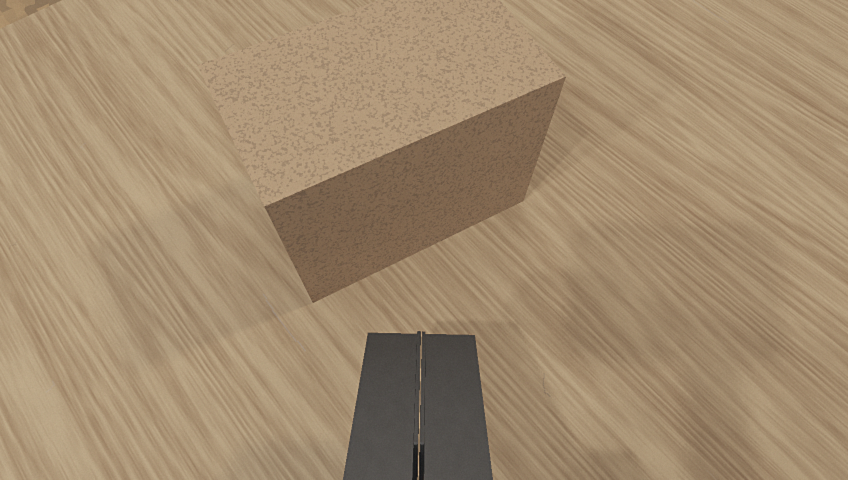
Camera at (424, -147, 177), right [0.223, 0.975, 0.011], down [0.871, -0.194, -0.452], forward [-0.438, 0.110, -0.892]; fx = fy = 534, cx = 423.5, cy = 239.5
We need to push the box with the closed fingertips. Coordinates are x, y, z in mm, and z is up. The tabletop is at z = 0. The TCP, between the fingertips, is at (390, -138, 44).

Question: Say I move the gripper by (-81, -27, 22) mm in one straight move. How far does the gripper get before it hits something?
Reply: About 36 mm
